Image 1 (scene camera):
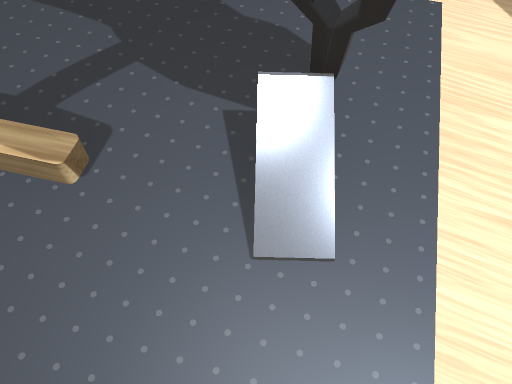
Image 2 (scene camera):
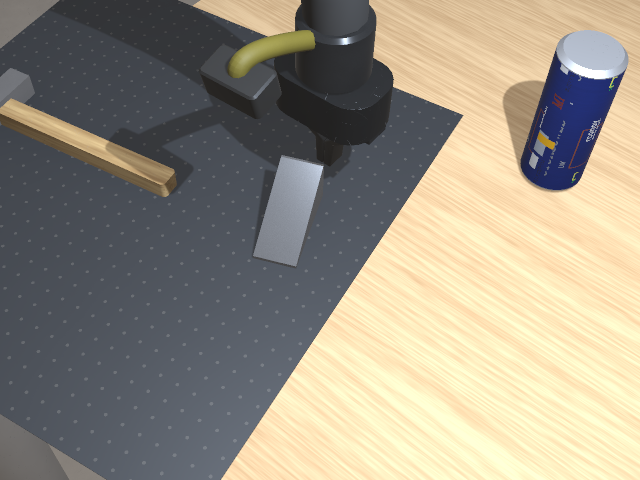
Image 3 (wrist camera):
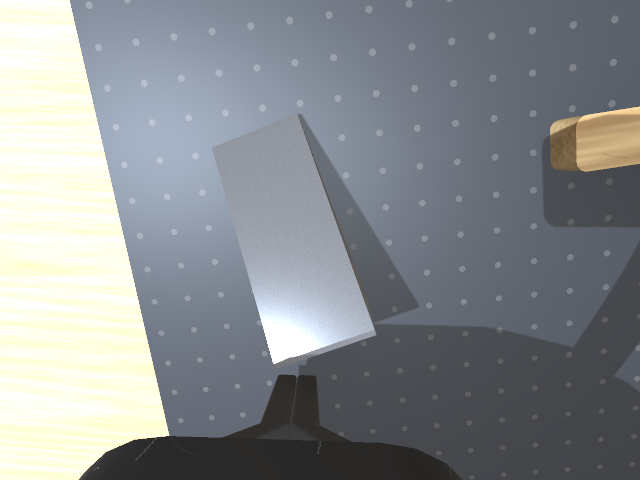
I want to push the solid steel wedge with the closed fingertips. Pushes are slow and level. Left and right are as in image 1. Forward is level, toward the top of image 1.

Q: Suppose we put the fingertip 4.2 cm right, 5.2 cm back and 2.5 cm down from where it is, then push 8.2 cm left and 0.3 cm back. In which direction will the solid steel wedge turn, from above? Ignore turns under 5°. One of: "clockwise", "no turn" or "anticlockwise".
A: clockwise
